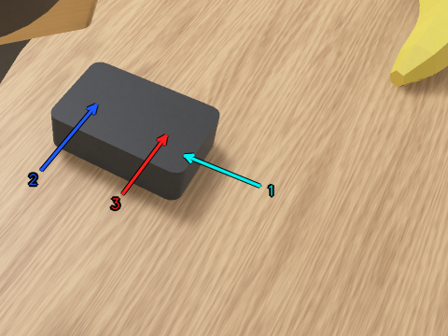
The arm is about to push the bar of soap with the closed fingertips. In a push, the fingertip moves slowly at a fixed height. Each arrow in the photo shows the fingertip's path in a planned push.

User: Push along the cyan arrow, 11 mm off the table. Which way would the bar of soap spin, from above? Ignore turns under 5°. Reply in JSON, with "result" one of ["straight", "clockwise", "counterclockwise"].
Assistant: {"result": "straight"}
